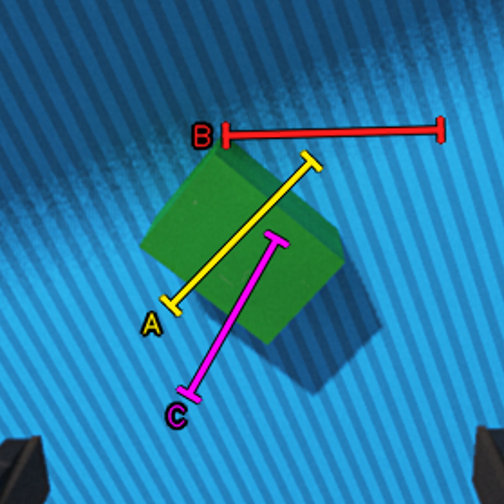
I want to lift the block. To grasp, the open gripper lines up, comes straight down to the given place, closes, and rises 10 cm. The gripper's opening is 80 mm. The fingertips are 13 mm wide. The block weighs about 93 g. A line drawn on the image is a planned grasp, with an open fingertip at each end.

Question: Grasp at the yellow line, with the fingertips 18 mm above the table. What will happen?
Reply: It's held firmly, and lifts cleanly.
